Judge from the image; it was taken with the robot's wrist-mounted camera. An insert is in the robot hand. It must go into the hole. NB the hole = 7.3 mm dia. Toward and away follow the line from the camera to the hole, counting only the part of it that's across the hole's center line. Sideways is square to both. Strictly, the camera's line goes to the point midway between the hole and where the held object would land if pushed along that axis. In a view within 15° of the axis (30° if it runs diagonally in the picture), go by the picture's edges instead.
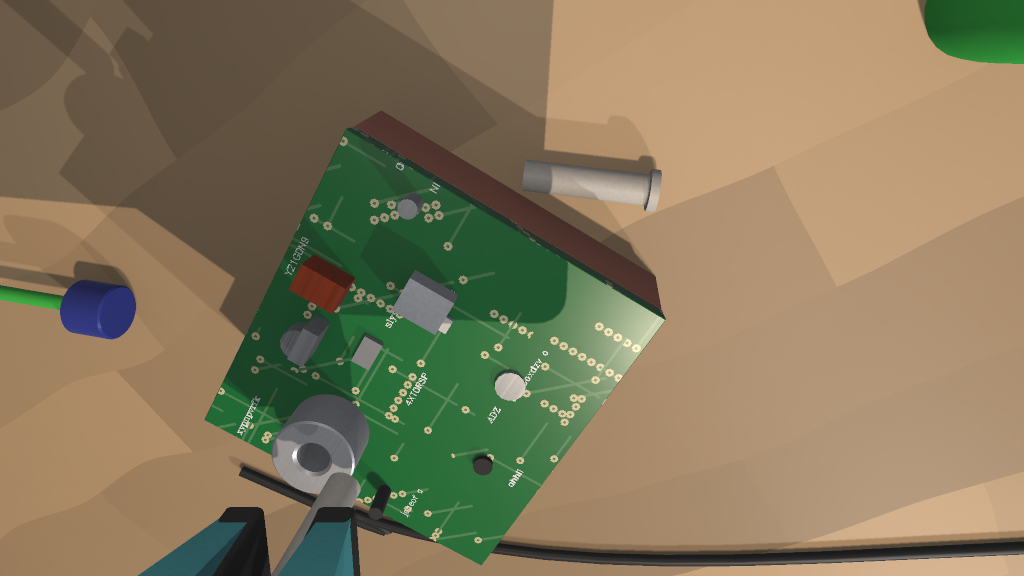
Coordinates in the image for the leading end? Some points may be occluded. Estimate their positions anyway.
(344, 484)
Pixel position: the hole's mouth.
(312, 459)
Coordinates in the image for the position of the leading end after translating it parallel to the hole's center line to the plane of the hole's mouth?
(353, 465)
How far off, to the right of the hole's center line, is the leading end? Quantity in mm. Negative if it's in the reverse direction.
+8
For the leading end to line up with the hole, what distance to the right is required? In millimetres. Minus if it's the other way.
-8
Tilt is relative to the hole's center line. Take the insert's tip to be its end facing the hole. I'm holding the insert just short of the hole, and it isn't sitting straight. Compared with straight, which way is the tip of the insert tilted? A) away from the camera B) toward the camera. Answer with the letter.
B
